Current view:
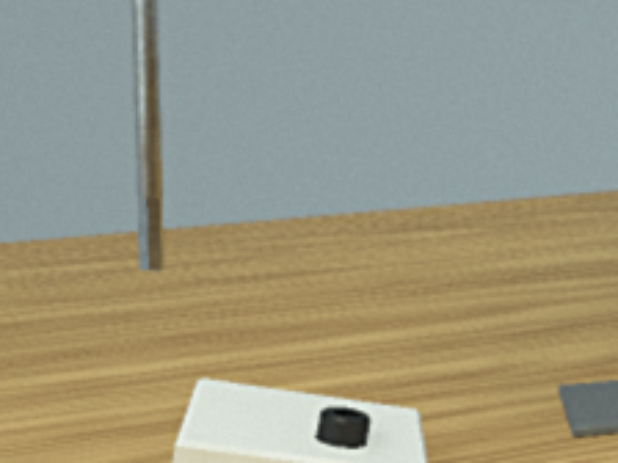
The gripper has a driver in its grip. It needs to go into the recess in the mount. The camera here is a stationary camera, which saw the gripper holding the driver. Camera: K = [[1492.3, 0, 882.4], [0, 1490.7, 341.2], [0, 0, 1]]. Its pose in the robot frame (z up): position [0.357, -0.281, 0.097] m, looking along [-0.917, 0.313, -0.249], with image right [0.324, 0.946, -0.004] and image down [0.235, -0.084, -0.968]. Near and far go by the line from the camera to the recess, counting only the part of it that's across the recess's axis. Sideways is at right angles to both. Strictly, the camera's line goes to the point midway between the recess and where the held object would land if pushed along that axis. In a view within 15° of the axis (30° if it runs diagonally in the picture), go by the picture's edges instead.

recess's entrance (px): (346, 413)
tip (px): (152, 270)
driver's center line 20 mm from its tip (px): (148, 124)
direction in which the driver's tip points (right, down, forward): [-0.04, 0.99, 0.14]
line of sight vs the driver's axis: 84°
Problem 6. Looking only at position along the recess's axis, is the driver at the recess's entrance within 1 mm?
no
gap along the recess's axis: 10.3 mm
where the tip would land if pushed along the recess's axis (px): (140, 341)
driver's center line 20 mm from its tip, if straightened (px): (175, 128)
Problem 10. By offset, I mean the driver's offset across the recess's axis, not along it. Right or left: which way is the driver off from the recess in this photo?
It's off to the left.
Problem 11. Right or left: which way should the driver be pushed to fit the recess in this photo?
It should be pushed to the right.
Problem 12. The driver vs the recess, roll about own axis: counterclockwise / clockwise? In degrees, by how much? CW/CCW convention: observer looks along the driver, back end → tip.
Unclear from this view: somewhere between 30° clockwise and 19° counterclockwise. I'd look again from closer, or from another side.
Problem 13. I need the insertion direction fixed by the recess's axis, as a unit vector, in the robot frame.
[0.00, -0.26, -0.97]
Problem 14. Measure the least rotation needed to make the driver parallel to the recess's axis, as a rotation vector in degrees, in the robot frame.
[-10, 5, -1]
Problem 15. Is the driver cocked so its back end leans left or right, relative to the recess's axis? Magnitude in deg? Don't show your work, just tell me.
10° left
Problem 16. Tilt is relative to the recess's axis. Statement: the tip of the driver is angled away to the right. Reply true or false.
true
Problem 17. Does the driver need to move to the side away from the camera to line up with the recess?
No
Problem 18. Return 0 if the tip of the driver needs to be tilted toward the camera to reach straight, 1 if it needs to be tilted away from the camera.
1
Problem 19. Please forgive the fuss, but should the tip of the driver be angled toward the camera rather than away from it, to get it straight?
No
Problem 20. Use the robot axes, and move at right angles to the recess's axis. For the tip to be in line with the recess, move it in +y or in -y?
+y
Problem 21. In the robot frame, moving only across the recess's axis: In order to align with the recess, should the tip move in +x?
yes
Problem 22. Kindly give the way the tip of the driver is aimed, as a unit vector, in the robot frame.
[0.09, -0.08, -0.99]
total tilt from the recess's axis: 12°
